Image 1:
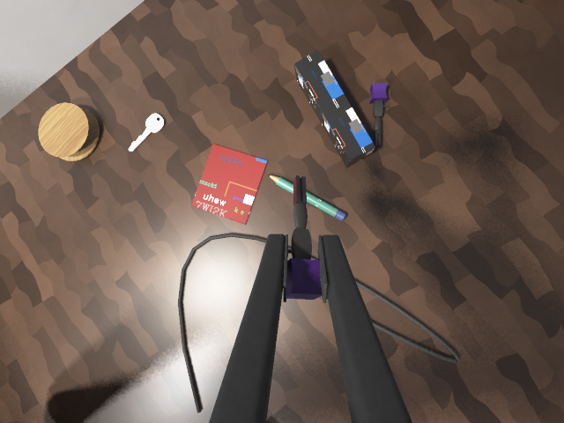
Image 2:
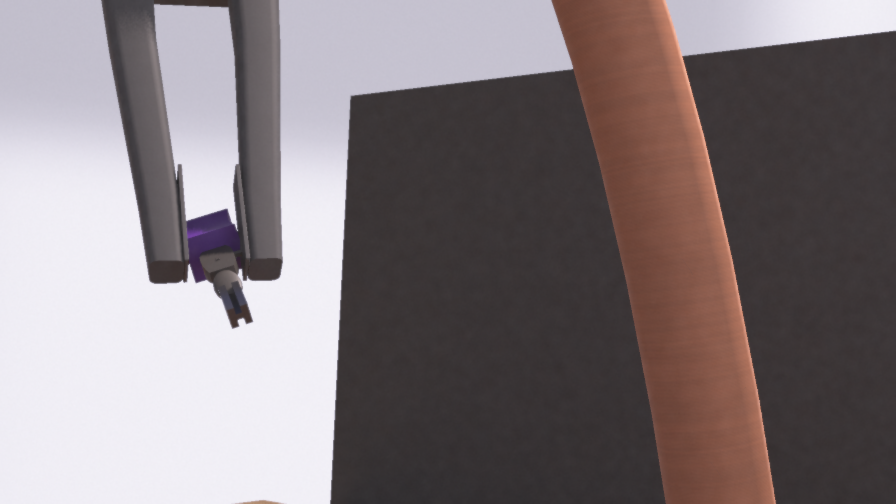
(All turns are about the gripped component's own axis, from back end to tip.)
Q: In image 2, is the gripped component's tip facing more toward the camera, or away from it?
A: Toward

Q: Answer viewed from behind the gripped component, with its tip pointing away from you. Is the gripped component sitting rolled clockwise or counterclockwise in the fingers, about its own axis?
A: Clockwise

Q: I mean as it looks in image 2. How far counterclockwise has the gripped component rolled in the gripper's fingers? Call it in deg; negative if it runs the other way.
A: +17

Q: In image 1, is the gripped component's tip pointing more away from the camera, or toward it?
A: Away

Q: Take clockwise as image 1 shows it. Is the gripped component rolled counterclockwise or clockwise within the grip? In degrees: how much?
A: Clockwise, 17°

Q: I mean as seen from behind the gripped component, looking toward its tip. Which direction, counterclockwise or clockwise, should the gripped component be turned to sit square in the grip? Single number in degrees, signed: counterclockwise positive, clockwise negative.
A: +17
